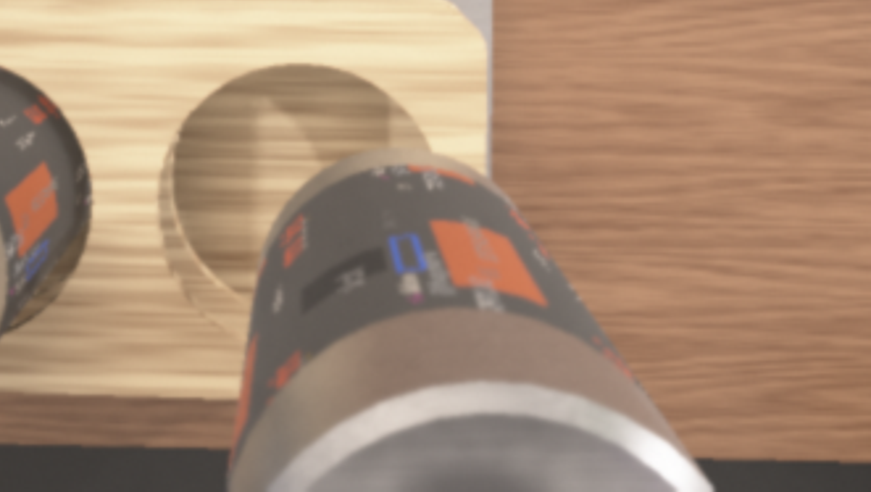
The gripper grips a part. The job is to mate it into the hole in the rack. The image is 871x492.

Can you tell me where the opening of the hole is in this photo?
x=299, y=208

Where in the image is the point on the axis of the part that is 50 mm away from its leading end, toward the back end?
x=424, y=396

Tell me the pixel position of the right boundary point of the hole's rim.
x=444, y=205

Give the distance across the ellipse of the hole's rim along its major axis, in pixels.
292 px

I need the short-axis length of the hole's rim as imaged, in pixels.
286 px

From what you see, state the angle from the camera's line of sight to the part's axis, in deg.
18 degrees

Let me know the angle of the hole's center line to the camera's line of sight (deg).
15 degrees

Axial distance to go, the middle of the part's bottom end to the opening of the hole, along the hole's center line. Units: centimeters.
Can't tell exactly from nearly end-on: probably 2.80 to 5.60 cm. A side view would help.

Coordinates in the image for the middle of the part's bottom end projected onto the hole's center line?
x=293, y=256

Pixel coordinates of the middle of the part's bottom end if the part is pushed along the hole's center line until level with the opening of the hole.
x=390, y=236

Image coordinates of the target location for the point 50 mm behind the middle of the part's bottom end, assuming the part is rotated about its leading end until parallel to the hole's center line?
x=417, y=401

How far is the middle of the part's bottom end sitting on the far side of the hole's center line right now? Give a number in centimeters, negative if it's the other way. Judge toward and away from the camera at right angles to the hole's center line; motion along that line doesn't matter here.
+0.65

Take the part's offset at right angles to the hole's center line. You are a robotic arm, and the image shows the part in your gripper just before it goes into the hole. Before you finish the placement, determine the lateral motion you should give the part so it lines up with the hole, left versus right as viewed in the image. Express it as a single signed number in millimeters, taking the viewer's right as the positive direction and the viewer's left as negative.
-19.5 mm

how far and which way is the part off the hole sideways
19.5 mm right

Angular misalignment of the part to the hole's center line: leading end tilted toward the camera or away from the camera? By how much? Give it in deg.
Away, 1 degree

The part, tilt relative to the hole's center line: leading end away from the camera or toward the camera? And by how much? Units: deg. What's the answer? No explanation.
Away, 1 degree
